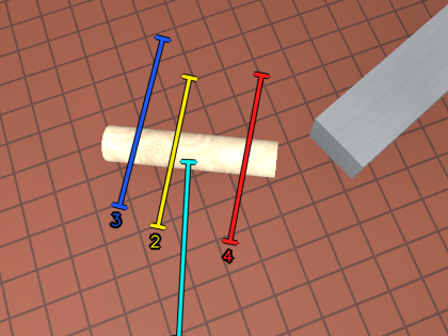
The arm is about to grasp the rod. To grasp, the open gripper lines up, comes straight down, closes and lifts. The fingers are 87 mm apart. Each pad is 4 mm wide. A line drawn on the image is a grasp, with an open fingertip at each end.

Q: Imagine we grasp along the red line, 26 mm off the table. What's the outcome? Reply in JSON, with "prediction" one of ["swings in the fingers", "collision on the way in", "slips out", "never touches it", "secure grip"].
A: {"prediction": "never touches it"}
